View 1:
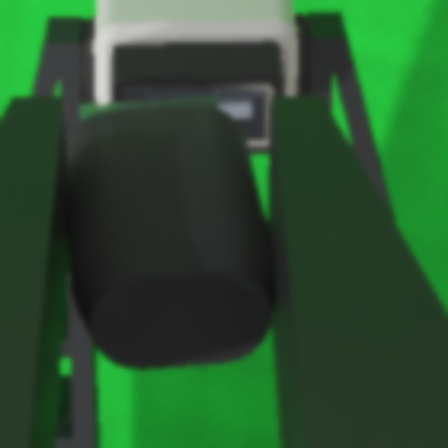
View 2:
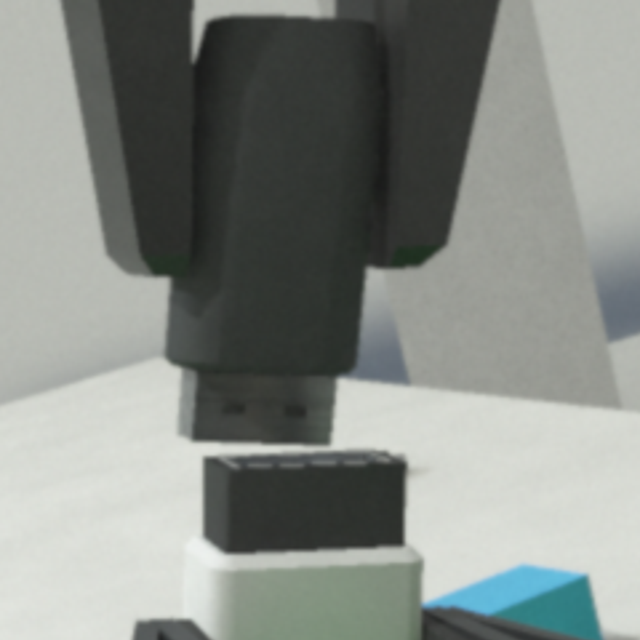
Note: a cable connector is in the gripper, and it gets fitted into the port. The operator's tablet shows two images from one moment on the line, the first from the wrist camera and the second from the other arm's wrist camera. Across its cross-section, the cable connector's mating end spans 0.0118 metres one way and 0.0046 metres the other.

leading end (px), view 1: (149, 122)
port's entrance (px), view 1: (197, 116)
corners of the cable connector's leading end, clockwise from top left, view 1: (79, 103), (216, 93), (218, 141), (82, 151)
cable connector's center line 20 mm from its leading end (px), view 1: (167, 233)
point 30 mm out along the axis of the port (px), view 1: (202, 291)
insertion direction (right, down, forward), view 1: [0.00, -0.48, 0.88]
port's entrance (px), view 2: (302, 459)
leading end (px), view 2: (252, 441)
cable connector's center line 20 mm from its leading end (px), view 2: (274, 197)
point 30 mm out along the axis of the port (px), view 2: (309, 88)
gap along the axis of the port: 1.7 mm
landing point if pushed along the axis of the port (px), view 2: (252, 460)
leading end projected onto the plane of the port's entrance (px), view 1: (149, 114)

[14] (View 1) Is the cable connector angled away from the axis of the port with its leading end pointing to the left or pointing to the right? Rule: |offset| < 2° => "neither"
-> left

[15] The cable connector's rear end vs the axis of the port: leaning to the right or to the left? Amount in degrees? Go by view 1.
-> right, 4.4°

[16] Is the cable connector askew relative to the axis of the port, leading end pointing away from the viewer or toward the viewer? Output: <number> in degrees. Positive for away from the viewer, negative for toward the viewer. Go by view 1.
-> 0.3

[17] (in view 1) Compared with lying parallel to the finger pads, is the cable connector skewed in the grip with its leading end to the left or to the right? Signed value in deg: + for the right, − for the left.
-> -4.4

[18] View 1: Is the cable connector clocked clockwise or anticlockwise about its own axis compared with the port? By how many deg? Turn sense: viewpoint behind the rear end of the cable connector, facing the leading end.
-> anticlockwise, 1.5°

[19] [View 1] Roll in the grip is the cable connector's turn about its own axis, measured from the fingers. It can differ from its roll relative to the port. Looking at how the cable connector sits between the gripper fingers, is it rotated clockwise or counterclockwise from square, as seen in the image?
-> Counterclockwise

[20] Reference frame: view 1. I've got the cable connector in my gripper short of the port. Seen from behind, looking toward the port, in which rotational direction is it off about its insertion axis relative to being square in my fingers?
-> Counter-clockwise
